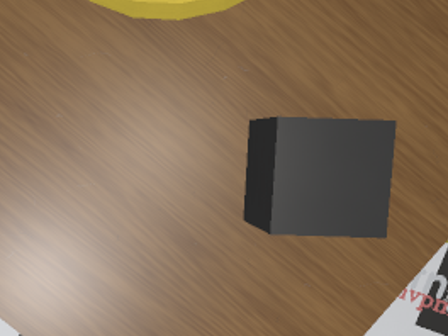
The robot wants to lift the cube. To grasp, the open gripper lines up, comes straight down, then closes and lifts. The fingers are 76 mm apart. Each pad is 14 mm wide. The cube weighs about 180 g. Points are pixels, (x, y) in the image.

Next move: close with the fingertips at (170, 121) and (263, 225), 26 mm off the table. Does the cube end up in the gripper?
No.
